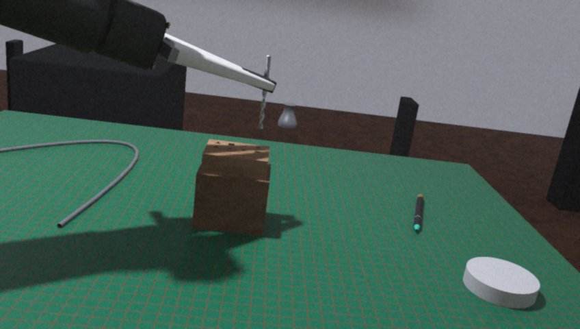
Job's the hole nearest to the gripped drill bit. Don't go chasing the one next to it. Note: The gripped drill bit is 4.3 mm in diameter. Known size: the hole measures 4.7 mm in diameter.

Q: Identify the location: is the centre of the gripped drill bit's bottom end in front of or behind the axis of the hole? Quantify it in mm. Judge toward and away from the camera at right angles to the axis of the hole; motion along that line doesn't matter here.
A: Unclear from this view: probably between 4.0 mm in front and 9.0 mm behind. I'd look again from closer, or from another side.
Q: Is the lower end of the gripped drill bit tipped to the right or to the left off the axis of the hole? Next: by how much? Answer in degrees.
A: 0.0°
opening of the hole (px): (258, 147)
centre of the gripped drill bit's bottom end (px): (260, 128)
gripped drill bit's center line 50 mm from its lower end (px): (266, 73)
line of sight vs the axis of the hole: 72.7°
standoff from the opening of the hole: 18.2 mm
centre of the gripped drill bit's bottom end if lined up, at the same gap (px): (260, 128)
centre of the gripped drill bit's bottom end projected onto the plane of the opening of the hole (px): (258, 147)
